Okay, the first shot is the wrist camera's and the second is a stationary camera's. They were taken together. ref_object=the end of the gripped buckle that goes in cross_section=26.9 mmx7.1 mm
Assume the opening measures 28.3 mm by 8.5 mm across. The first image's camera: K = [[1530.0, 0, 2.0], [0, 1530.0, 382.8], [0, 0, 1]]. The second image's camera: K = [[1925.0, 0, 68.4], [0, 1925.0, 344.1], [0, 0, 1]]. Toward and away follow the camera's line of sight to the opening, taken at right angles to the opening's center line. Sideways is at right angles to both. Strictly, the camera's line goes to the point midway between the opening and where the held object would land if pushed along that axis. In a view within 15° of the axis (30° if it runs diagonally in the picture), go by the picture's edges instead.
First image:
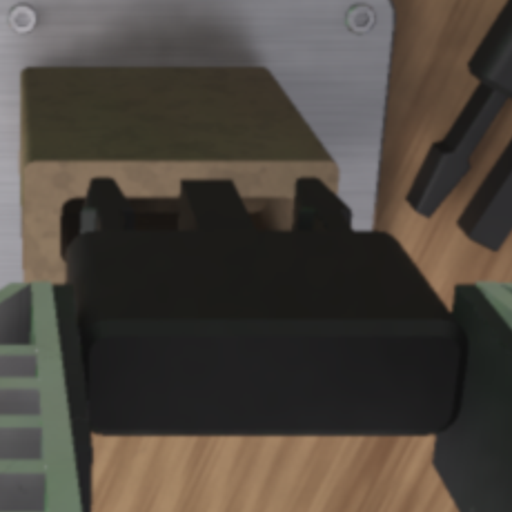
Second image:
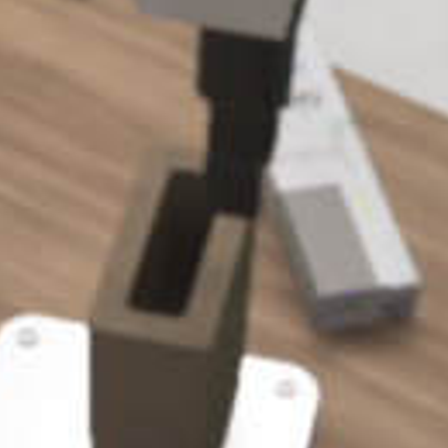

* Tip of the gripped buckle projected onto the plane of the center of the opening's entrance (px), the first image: x=183, y=159
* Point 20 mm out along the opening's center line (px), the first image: x=198, y=291

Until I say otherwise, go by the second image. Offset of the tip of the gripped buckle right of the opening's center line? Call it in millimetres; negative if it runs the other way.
8.7

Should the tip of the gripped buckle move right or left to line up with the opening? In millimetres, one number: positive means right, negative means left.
-8.7
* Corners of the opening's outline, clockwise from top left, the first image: x=60, y=197, x=300, y=197, x=294, y=265, x=59, y=265

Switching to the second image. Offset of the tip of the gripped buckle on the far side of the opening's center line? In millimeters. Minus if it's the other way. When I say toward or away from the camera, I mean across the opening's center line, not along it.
-1.6

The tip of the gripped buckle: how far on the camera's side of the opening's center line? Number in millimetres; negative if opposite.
1.6
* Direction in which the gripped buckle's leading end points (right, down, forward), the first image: [0.00, -0.41, 0.91]
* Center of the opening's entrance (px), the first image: x=179, y=231
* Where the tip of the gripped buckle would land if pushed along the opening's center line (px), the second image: x=239, y=253
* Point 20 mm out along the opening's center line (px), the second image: x=182, y=136
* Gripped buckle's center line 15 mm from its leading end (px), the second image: x=255, y=65
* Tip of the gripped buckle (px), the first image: x=203, y=210
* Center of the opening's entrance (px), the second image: x=177, y=240
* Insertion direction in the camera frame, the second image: [0.01, 0.64, 0.76]
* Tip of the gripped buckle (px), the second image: x=247, y=152

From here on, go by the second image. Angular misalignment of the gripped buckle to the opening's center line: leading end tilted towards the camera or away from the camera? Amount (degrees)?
0°

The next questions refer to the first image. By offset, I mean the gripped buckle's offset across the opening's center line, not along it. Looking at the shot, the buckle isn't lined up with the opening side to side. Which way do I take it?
Left

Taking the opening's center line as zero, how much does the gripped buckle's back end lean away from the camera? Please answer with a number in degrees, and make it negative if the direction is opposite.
0
